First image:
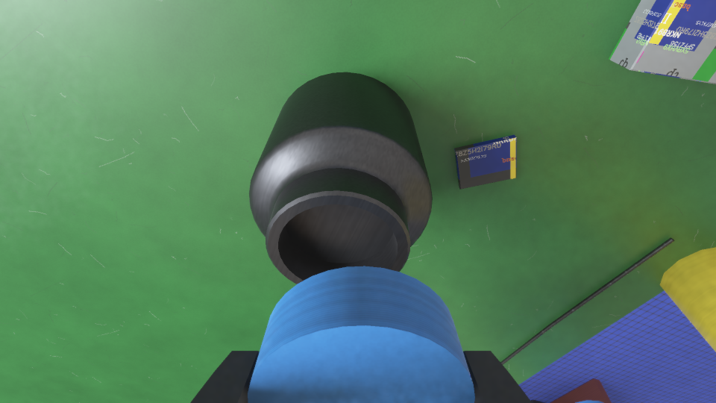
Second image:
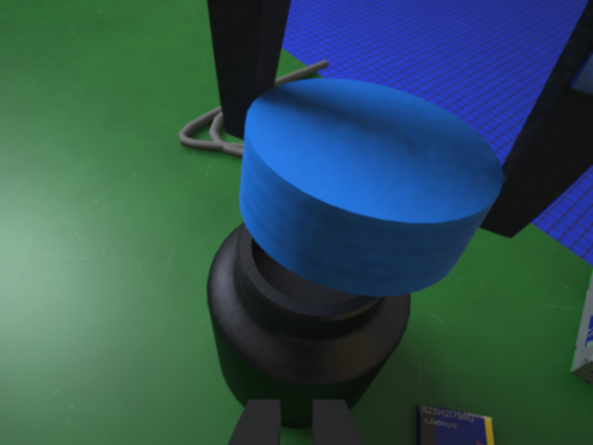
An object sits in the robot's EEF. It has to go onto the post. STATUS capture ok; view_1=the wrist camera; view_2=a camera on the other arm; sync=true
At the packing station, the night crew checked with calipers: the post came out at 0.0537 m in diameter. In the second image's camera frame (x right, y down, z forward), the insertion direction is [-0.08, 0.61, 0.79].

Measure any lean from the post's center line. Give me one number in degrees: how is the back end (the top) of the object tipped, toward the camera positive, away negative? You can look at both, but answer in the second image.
-10°
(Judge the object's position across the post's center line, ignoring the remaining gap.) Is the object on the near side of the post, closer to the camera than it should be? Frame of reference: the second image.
Yes
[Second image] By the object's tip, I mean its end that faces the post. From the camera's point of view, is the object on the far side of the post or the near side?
The near side
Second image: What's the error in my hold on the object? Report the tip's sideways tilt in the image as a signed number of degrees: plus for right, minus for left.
-2°
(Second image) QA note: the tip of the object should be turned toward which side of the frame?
Right
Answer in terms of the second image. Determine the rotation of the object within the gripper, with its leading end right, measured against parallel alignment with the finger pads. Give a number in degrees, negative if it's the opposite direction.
0
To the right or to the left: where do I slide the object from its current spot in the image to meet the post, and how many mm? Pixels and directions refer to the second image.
To the left, 7 mm
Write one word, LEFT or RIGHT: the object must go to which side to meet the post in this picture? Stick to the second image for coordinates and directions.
LEFT
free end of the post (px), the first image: (338, 251)
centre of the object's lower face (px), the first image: (361, 340)
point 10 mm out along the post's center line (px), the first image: (336, 271)
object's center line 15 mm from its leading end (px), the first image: (361, 385)
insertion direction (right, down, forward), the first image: [0.00, -0.61, 0.79]
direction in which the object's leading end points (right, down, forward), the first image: [0.00, -0.45, 0.89]
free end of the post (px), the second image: (317, 244)
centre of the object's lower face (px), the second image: (351, 206)
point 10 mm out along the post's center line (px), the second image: (321, 226)
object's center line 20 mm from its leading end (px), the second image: (372, 140)
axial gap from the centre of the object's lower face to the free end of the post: 32 mm
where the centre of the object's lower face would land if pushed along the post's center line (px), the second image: (333, 270)
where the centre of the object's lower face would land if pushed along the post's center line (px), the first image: (361, 264)
